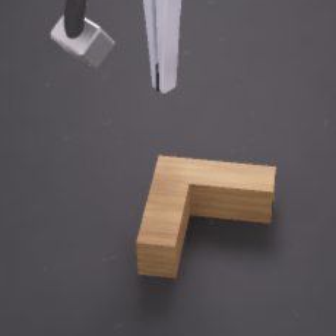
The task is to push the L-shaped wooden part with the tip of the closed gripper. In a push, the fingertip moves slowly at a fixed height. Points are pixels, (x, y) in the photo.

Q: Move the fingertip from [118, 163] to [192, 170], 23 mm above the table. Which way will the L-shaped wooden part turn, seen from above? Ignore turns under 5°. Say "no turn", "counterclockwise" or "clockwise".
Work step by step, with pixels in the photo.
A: In the photo, it goes mostly right.
The center of mass is at [193, 205]. Projected to the push's height, it's at [193, 199].
The push's line passes above the center of mass.
Pushing right, above the center of mass, turns it clockwise.
Answer: clockwise
